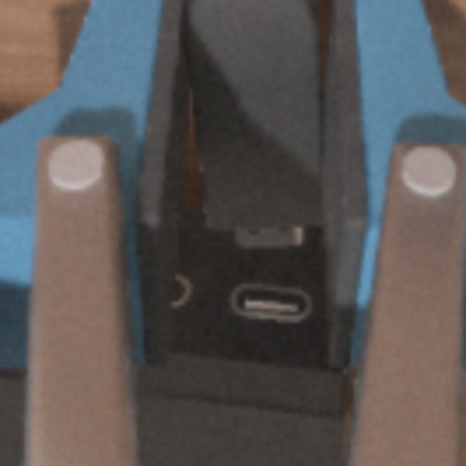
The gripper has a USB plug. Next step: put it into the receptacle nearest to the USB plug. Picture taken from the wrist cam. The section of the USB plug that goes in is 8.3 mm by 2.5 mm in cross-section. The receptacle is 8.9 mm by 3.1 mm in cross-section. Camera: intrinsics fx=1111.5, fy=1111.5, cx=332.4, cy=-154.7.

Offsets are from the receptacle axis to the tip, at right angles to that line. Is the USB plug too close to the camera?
No.
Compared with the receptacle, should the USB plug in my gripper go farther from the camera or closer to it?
It should go closer to the camera.
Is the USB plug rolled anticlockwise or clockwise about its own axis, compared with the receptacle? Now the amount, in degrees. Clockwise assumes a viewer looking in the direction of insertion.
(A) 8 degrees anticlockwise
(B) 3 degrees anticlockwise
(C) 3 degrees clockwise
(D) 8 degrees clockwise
A
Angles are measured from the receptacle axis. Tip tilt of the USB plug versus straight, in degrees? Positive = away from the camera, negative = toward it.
-2°
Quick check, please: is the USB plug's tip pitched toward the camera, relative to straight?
Yes
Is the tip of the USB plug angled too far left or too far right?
Too far right
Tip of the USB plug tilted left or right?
Right
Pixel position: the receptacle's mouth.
(271, 302)
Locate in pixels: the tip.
(270, 239)
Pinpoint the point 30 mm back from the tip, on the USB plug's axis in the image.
(256, 65)
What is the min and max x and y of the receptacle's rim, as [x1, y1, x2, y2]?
[235, 288, 306, 316]
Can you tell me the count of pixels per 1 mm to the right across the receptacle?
8.0
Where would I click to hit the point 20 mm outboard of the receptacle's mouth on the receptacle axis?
(269, 202)
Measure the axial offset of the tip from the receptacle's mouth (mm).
8 mm
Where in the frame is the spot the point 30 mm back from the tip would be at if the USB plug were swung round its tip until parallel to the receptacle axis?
(268, 71)
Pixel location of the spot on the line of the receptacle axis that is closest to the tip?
(270, 266)
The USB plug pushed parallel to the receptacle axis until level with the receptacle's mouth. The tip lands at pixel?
(270, 275)
